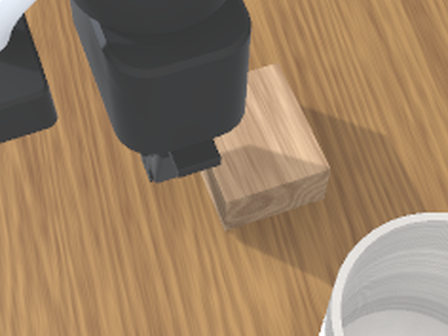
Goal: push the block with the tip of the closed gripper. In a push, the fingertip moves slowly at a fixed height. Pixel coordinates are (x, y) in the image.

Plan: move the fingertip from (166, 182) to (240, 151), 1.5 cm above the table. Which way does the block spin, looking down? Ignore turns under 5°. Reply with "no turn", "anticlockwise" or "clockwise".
no turn
